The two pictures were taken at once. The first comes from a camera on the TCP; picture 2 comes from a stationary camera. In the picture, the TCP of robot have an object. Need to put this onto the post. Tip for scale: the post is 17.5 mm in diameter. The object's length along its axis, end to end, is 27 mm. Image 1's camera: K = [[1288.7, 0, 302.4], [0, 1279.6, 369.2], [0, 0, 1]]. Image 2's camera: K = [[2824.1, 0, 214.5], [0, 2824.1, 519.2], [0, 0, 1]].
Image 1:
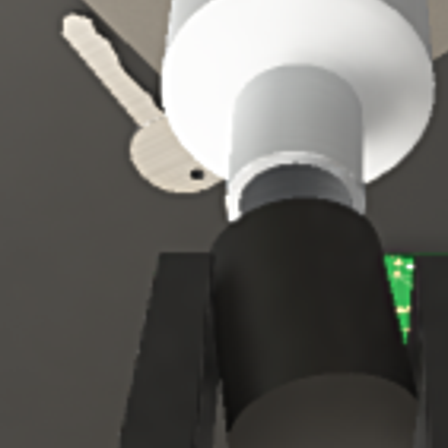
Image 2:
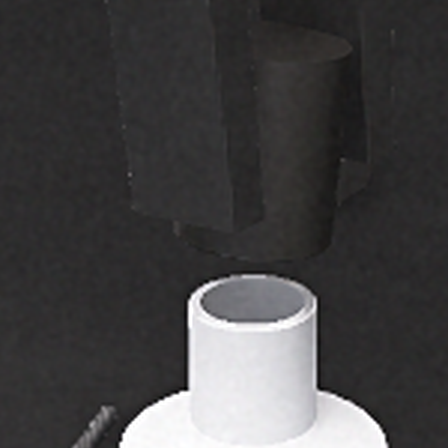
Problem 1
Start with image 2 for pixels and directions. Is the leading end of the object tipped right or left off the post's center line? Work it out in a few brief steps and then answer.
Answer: Leading end at (252, 236)
20 mm back along its center line: (266, 90)
If it were straight, that would be at (251, 95)
The difference has a component of 14.5 px right
At about 7.65 px/mm, that's 14.5 / 7.65 = 1.9 mm
Its rear end leans asin(1.9 / 20) = 5° that way, so its leading end points left
=> left
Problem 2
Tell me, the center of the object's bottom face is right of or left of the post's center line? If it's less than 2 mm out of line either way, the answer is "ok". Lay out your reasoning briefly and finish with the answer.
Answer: Leading end at (252, 236), post at (252, 301)
Gap along the axis ≈ 9.6 mm
Pushed straight on, it lands at (252, 301)
Its miss has a component of 0.1 px left
Scale that way ≈ 7.37 px/mm
Offset = 0.1 / 7.37 = 0.0 mm
=> ok
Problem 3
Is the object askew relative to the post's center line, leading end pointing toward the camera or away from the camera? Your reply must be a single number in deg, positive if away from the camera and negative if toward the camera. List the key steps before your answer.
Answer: If it were straight, the object would be seen about 66° from end-on
It's seen about 72° from end-on
Its rear end leans 72 - 66 = 6° away from the camera, so its leading end points toward the camera
=> -6
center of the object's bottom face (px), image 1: (294, 260)
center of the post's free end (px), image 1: (295, 206)
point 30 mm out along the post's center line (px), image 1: (291, 391)
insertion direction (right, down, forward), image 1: [0.01, -0.77, 0.64]
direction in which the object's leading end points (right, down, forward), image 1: [-0.13, -0.76, 0.63]
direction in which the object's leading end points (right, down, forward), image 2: [-0.08, 0.91, 0.40]
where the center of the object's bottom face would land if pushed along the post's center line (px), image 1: (295, 206)
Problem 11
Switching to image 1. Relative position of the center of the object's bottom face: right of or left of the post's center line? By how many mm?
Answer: 0.0 mm
